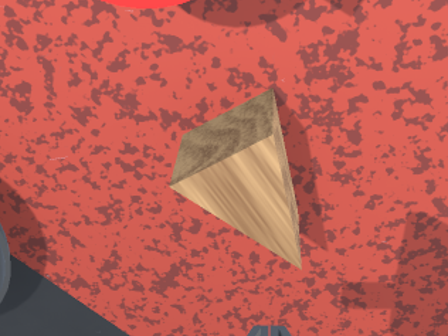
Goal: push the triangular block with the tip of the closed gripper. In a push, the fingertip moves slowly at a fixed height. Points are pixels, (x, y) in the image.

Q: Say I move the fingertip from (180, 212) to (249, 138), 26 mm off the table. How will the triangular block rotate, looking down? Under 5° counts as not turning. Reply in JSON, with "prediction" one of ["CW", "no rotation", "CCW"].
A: {"prediction": "CW"}
